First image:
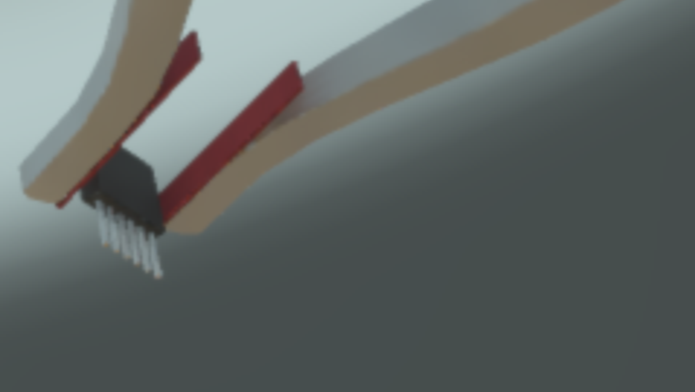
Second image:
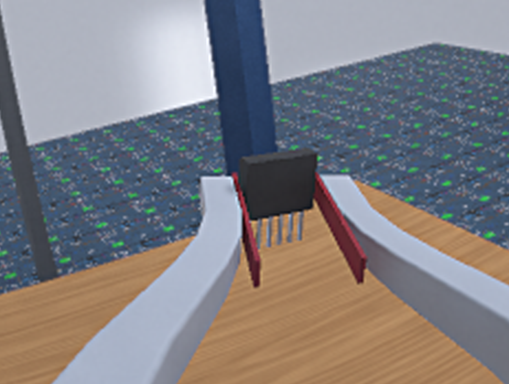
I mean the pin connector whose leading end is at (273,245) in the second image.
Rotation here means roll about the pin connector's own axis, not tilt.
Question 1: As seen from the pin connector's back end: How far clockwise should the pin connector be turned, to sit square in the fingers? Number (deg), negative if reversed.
21
